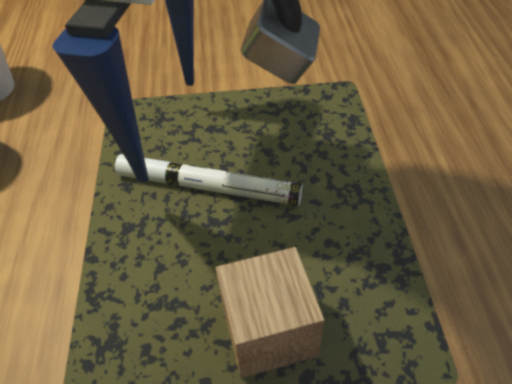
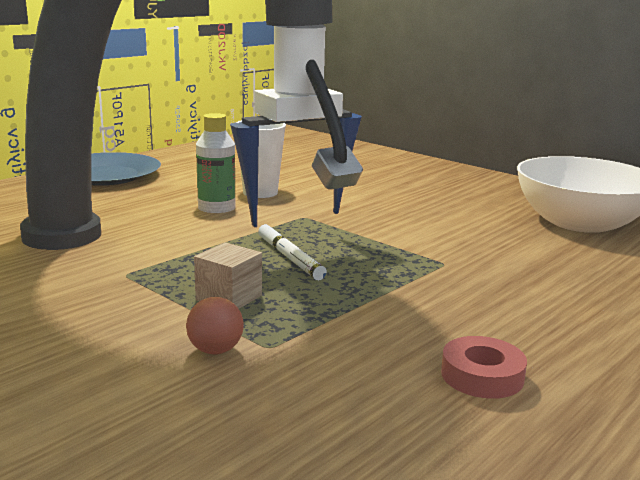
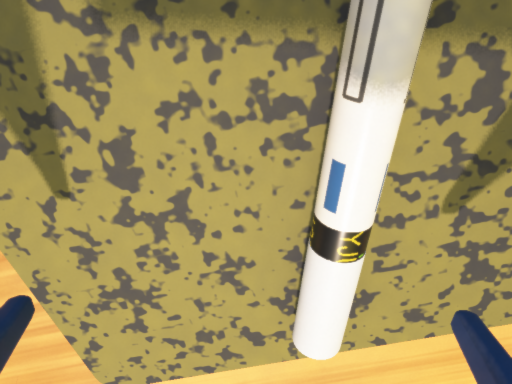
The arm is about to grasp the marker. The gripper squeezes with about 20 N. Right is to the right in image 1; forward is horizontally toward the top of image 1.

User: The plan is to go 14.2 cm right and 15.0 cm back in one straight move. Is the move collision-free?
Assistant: No.
